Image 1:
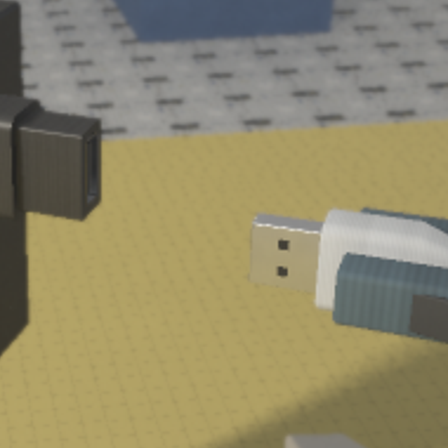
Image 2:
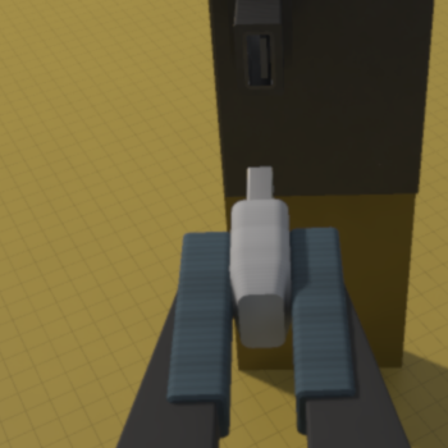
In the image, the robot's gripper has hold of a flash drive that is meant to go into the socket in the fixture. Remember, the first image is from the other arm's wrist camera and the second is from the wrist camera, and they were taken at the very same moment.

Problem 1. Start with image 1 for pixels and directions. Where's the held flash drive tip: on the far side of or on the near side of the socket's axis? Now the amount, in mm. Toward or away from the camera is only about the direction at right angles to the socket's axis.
Far side, 5.2 mm
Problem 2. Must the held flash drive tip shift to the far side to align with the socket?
No
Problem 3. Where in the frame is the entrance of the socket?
[91, 169]
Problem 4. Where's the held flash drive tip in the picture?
[253, 247]
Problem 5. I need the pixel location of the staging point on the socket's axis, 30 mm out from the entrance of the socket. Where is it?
[253, 195]
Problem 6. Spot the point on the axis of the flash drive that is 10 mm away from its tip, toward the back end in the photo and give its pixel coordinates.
[310, 256]
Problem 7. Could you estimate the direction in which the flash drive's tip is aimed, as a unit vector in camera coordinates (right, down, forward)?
[-0.90, -0.14, 0.42]
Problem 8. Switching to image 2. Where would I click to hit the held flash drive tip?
[261, 191]
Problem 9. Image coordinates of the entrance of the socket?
[259, 60]
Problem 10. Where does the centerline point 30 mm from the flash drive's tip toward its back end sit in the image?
[261, 307]
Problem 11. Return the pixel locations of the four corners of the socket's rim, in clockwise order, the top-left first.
[246, 35], [269, 34], [271, 85], [249, 85]
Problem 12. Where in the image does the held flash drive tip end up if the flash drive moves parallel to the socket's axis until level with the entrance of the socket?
[264, 102]
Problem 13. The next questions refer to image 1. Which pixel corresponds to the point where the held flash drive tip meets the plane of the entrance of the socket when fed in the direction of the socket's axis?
[92, 219]
